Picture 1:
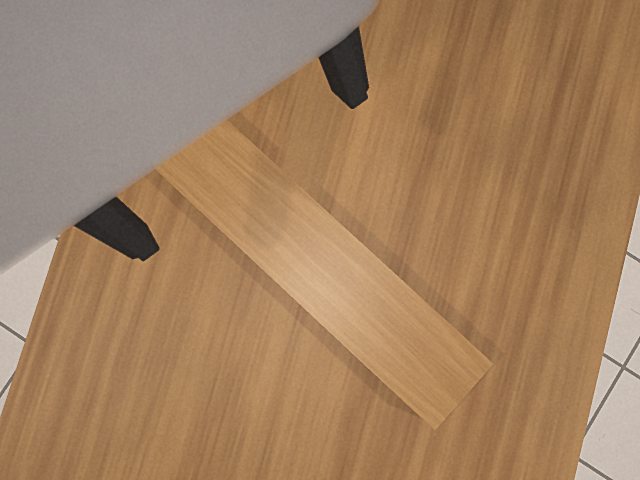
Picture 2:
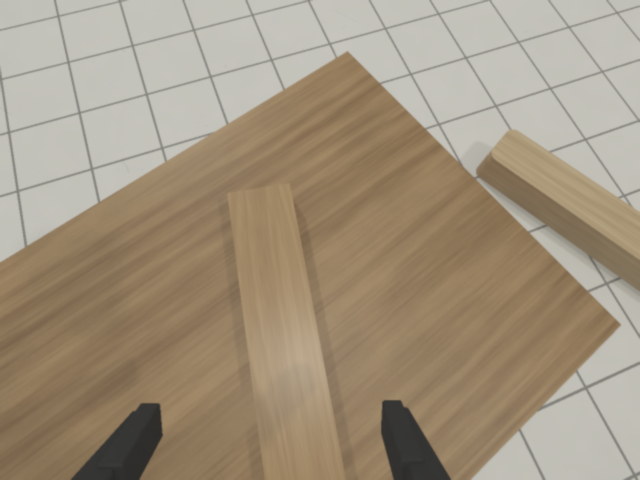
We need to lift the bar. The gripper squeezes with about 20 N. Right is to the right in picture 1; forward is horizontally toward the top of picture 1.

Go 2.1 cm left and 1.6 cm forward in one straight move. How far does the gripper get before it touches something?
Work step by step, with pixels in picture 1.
Path of the gripper's tip: [248, 167] to [173, 108]
Height above the table: 6.3 cm to 6.3 cm
Nothing is in the way.
Answer: All the way
